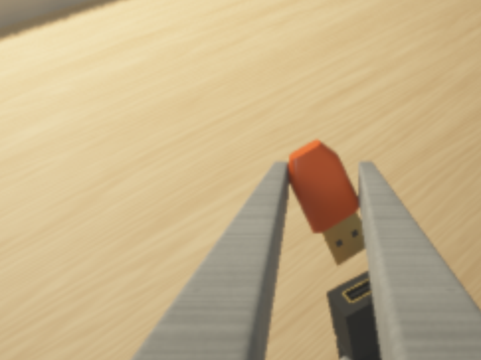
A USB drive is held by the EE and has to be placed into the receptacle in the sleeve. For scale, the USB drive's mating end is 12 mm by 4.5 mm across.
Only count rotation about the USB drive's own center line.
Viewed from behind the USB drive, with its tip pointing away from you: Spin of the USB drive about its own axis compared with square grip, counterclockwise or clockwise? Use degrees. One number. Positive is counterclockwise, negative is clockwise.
12

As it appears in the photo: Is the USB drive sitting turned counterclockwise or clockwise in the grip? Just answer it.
counterclockwise
